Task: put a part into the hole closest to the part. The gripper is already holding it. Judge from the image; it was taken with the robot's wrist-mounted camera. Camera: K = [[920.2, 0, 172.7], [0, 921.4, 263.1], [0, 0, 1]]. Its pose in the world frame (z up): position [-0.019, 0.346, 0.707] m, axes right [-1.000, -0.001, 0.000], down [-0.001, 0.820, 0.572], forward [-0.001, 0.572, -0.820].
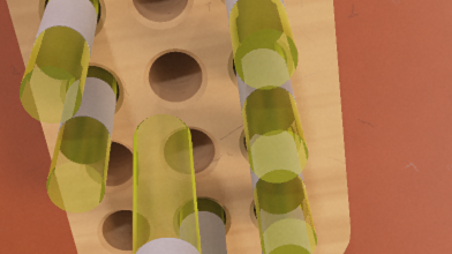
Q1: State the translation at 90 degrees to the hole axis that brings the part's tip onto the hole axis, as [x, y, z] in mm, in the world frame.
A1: [-2.5, 3.5, 0.0]

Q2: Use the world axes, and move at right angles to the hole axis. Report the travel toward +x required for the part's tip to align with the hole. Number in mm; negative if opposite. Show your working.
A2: Move to the right ≈ 2.5 mm, along [-1.00, 0.01, 0.00]
Move further from the camera ≈ 3.5 mm, along [0.01, 1.00, 0.00]
x: 2.5 × -1.0 + 3.5 × 0.01 = -2.5 mm
Answer: -2.5

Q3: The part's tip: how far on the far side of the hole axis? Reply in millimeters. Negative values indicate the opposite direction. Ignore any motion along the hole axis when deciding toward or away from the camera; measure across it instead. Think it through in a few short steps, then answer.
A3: Tip at (162, 136), hole at (175, 79)
Gap along the axis ≈ 33.3 mm
Pushed straight in, it lands at (163, 63)
Its miss has a component of 15.6 px nearer to the camera
Scale that way ≈ 4.46 px/mm
Offset = 15.6 / 4.46 = 3.5 mm
Answer: -3.5

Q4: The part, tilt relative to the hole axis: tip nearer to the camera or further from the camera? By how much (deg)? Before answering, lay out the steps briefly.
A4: If it were straight, the part would be seen about 27° from end-on
It's seen about 31° from end-on
Its rear end leans 31 - 27 = 4° further from the camera, so its tip points nearer to the camera
Answer: nearer, 4°

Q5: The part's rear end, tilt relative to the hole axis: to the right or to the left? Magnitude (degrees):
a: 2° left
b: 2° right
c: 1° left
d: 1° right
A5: b

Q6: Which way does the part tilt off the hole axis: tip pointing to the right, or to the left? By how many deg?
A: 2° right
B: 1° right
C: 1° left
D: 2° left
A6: D
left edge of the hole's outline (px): (148, 79)
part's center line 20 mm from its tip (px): (164, 201)
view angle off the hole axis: 24°
